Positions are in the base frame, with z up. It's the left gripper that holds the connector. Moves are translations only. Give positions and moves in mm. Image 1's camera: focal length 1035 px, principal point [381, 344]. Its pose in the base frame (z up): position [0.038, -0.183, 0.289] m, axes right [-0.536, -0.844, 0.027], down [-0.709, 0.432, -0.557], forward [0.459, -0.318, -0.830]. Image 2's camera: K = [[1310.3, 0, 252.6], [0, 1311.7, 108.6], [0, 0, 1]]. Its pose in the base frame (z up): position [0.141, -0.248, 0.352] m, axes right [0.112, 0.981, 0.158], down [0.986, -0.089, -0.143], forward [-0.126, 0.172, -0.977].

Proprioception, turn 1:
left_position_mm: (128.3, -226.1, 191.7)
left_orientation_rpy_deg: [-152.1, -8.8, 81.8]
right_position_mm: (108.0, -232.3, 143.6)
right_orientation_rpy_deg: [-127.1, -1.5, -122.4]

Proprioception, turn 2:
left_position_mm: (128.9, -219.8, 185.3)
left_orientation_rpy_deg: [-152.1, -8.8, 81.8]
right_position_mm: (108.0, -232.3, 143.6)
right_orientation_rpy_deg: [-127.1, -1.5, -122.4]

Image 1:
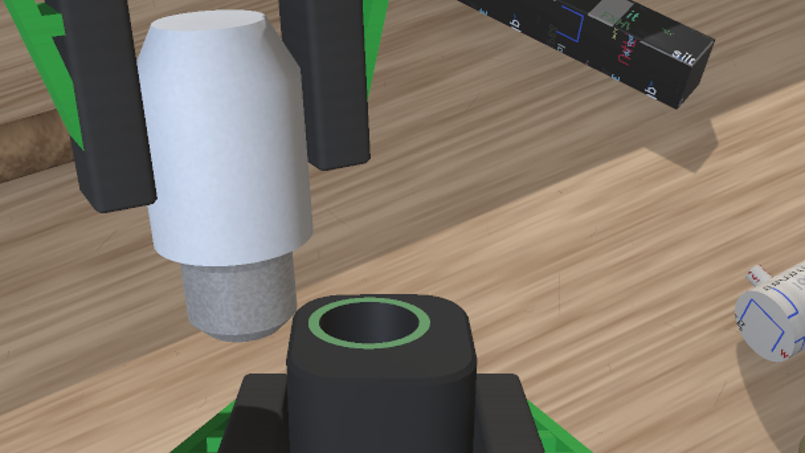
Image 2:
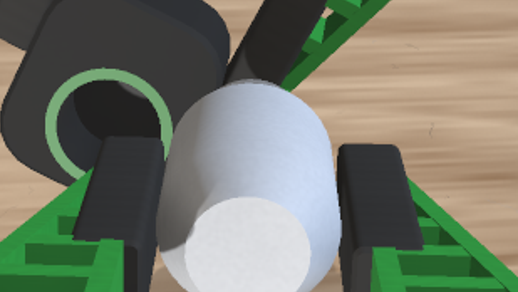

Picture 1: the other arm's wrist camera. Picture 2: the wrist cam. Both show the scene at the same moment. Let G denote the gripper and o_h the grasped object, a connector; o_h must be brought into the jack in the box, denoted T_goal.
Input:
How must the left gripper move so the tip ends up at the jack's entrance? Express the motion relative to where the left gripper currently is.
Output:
(-2.7, -20.0, -10.8)
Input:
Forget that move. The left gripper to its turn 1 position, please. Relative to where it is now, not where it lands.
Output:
(-0.6, -6.3, 6.4)
